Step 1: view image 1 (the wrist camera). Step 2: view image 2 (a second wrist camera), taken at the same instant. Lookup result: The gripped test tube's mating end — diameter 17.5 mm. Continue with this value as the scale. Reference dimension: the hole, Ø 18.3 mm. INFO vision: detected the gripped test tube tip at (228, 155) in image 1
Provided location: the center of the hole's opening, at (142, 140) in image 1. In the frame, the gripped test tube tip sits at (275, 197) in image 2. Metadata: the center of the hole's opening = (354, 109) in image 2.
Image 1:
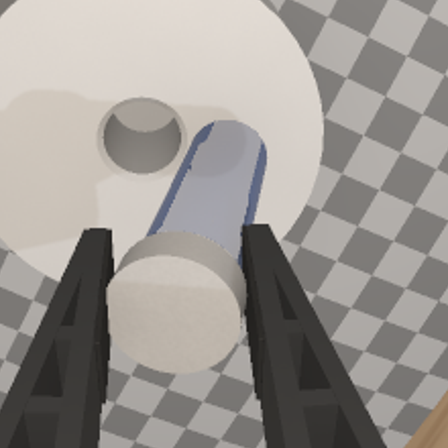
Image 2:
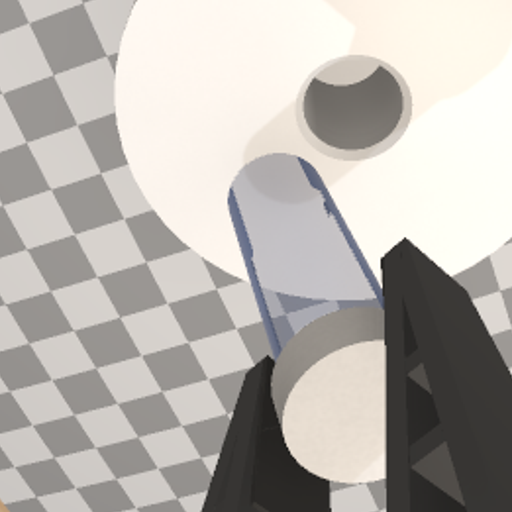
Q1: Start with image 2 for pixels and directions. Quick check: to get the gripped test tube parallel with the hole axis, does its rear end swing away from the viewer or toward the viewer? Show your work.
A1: Tip at (275, 197)
50 mm back along its center line: (335, 337)
If it were straight, that would be at (281, 379)
The difference has a component of 32.2 px toward the viewer
At about 5.6 px/mm, that's 32.2 / 5.6 = 5.8 mm
Its rear end leans asin(5.8 / 50) = 7° that way, so its tip points away from the viewer
Final answer: away
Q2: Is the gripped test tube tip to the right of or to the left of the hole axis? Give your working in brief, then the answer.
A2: Tip at (275, 197), hole at (354, 109)
Gap along the axis ≈ 7.9 mm
Pushed straight in, it lands at (275, 175)
Its miss has a component of 84.9 px to the left
Scale that way ≈ 5.48 px/mm
Offset = 84.9 / 5.48 = 15.5 mm
Final answer: left
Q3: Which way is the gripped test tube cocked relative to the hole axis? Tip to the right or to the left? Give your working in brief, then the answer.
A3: Tip at (275, 197)
50 mm back along its center line: (335, 337)
If it were straight, that would be at (281, 379)
The difference has a component of 58.3 px to the right
At about 7.33 px/mm, that's 58.3 / 7.33 = 8.0 mm
Its rear end leans asin(8.0 / 50) = 9° that way, so its tip points to the left
Final answer: left
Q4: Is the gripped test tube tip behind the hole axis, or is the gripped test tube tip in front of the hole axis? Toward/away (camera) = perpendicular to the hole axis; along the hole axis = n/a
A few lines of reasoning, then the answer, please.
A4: Image 2: tip at (275, 197), hole at (354, 109)
Image 1: tip at (228, 155), hole at (142, 140)
Let g be the gap along the axis, d the offset away from image 2's camera, and s the offset to the right in image 2
s ≈ -15.5 mm
In image 2 it looks 12.9 mm out along the axis: 0.44 g + 0.89 d + 0.08 s = 12.9
In image 1 it looks 2.0 mm out along the axis: 0.36 g - 0.76 d - 0.54 s = 2.0
Solving: g = 7.8 mm, d = 12.1 mm
Final answer: behind
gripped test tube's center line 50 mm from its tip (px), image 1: (191, 259)
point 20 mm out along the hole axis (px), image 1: (139, 174)
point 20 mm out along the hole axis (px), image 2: (363, 162)
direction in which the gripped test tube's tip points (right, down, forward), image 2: [-0.22, -0.28, 0.93]
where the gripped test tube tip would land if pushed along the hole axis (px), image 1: (226, 142)
